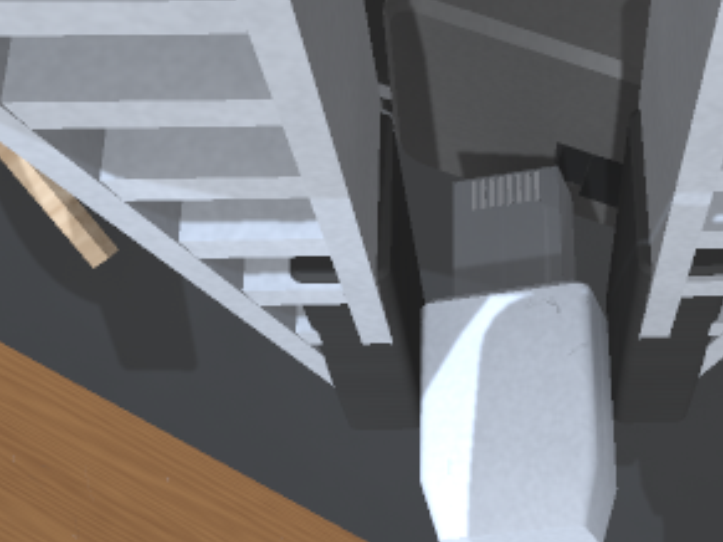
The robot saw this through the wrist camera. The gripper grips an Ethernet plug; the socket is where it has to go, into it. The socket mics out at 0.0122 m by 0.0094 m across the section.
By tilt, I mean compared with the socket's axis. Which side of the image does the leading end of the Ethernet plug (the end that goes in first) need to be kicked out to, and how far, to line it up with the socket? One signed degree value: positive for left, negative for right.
-20°

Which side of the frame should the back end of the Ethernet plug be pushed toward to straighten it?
Left

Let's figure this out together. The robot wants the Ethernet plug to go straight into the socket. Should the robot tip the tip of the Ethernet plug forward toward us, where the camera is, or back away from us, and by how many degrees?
Forward toward us, 4 degrees.

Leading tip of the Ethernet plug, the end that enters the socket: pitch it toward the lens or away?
Toward the lens

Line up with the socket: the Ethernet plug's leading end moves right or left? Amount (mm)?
right, 9.2 mm

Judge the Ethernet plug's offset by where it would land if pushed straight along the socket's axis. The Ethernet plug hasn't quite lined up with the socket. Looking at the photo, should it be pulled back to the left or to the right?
It should be pulled back to the right.

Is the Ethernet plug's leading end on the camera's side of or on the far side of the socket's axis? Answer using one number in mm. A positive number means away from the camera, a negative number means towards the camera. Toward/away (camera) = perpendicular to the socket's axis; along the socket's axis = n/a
4.2

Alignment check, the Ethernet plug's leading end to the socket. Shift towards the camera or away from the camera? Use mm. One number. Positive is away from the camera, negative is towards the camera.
-4.2

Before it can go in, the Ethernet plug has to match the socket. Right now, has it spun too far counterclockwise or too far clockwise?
counterclockwise
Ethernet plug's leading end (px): (513,187)
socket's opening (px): (608,177)
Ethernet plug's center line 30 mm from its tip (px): (519,447)
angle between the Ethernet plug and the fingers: 90°
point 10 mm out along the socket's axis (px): (580,256)
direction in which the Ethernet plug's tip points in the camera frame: [-0.04, -0.92, 0.38]
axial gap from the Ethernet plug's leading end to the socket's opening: 3.1 mm
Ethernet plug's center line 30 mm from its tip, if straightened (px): (416,434)
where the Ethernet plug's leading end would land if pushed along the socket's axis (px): (522,164)
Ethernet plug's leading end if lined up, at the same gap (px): (599,201)
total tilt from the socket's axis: 20°
